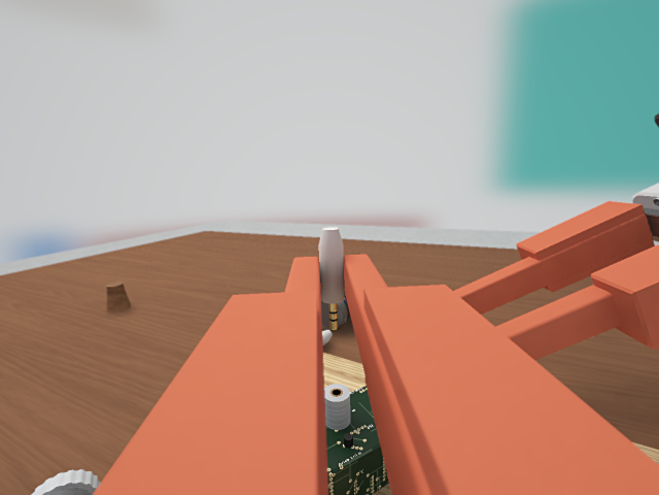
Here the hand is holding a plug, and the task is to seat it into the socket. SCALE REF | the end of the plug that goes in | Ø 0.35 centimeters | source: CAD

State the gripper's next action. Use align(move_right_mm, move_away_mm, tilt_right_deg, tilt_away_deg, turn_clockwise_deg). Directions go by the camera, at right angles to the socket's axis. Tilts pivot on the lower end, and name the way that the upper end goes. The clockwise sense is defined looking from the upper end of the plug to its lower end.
align(0.1, 0.0, 0, 0, 0)
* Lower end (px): (333, 328)
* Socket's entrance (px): (336, 392)
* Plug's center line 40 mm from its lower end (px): (330, 240)
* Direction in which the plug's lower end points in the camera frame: [0.04, 0.97, 0.22]
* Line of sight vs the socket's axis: 52°
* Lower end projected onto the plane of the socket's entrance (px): (336, 392)
